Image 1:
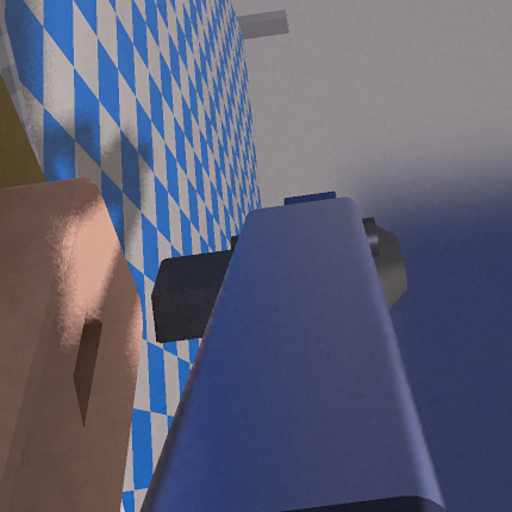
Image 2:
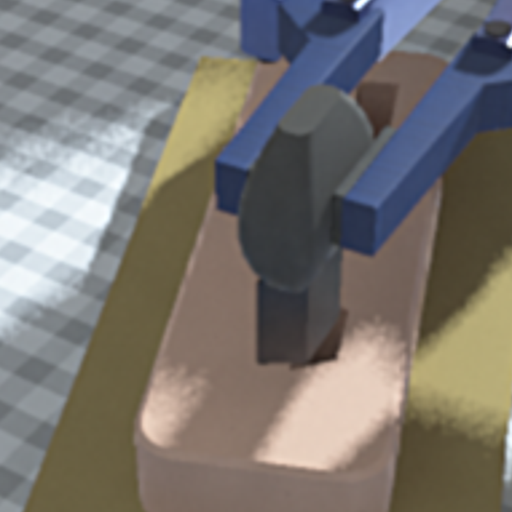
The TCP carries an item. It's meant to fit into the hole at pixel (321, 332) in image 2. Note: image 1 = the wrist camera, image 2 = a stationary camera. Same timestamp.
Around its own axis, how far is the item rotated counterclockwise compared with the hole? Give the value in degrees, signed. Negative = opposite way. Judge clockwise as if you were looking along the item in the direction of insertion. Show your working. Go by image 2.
Across its tip, its midline runs from (284, 329) to (322, 341)
Matched to the hole, that would run from (282, 332) to (323, 337)
So it's rolled about 16° clockwise
Answer: -16
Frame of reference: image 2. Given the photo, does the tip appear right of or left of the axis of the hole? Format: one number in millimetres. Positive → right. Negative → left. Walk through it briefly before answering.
Tip at (303, 335), hole at (321, 332)
Gap along the axis ≈ 10.7 mm
Pushed straight in, it lands at (301, 383)
Its miss has a component of 17.7 px left
Scale that way ≈ 5.9 px/mm
Offset = 17.7 / 5.9 = 3.0 mm
Answer: -3.0
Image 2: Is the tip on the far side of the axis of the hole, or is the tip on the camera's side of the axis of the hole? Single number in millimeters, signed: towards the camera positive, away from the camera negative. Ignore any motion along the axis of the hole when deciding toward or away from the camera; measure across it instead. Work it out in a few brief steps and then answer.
Image 2: tip at (303, 335), hole at (321, 332)
Image 1: tip at (160, 294), hole at (87, 358)
Let g be the gap along the axis, d the offset away from image 2's camera, and s the offset to the right in image 2
s ≈ -3.0 mm
In image 2 it looks -0.5 mm out along the axis: 0.75 g + 0.66 d + 0.01 s = -0.5
In image 1 it looks 13.1 mm out along the axis: 0.95 g - 0.17 d - 0.26 s = 13.1
Solving: g = 10.7 mm, d = -12.8 mm
Answer: 12.8
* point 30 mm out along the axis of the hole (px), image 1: (269, 333)
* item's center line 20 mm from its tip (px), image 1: (272, 278)
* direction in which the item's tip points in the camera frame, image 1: [-0.99, 0.14, 0.02]
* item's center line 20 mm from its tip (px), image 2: (306, 237)
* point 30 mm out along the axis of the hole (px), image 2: (327, 190)
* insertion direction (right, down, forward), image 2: [0.03, 0.69, 0.72]
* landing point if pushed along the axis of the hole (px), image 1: (100, 302)
